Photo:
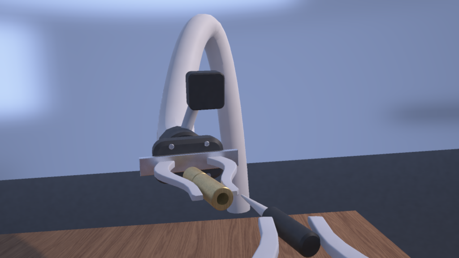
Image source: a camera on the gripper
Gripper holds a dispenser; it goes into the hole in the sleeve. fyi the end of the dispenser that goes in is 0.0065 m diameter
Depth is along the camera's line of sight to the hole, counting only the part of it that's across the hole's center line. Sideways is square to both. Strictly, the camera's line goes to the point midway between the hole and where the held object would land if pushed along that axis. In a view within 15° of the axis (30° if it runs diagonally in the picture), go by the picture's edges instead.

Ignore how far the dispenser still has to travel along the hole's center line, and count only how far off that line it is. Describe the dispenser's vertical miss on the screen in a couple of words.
Too far up

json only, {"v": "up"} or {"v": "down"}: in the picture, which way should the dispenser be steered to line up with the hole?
{"v": "down"}

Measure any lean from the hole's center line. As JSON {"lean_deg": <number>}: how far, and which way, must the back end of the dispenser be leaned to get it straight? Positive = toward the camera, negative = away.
{"lean_deg": -3}

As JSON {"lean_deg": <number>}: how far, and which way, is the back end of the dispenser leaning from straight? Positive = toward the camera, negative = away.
{"lean_deg": 3}

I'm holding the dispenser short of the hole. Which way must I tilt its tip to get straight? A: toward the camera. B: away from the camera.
A

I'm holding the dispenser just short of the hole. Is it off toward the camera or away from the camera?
It's off away from the camera.

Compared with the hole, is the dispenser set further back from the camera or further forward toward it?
Further back
